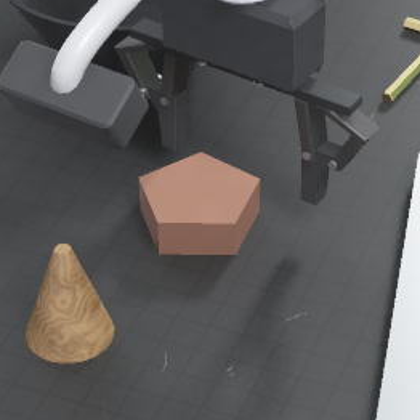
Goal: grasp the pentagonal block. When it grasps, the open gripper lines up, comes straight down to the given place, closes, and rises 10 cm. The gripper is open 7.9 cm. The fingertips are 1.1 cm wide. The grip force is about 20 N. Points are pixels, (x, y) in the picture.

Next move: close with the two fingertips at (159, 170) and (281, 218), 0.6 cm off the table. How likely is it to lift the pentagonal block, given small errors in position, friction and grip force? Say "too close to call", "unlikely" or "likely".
likely
